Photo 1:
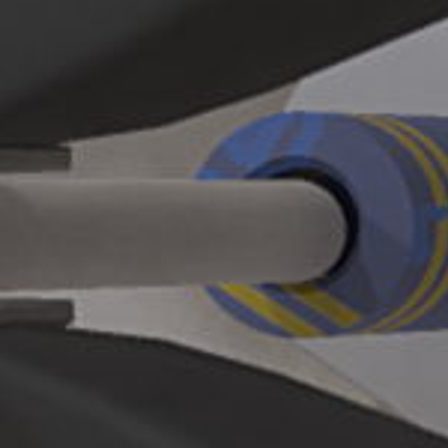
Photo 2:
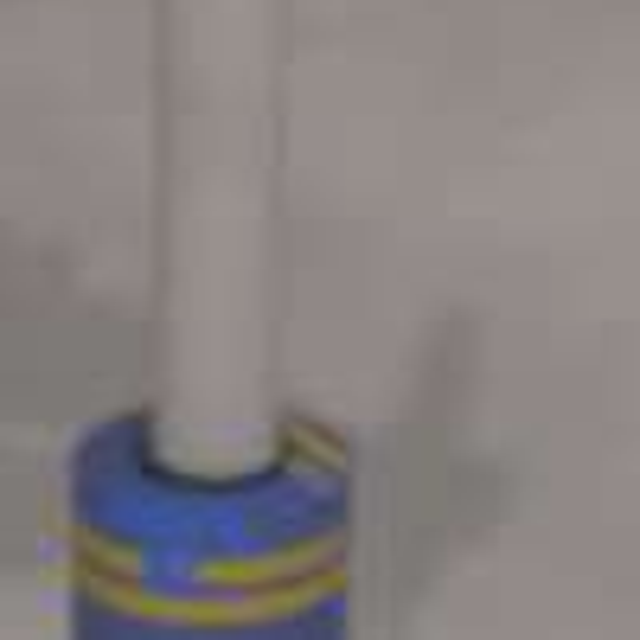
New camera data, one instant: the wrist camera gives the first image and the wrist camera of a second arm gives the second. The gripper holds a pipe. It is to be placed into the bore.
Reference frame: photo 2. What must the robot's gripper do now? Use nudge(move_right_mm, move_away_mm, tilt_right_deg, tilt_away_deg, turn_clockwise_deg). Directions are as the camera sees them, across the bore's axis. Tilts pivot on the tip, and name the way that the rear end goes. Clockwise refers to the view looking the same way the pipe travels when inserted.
nudge(-0.1, -0.4, 0, 0, 0)
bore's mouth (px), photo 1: [293, 225]
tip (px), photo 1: [293, 231]
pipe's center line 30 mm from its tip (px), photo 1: [10, 235]
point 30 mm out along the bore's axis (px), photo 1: [11, 228]
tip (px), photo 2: [216, 450]
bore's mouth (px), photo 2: [214, 455]
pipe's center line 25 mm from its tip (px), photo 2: [223, 47]
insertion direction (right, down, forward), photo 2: [-0.10, 0.93, 0.37]
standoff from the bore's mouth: 0 mm
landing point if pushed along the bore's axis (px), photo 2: [216, 452]
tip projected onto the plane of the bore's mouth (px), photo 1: [294, 231]
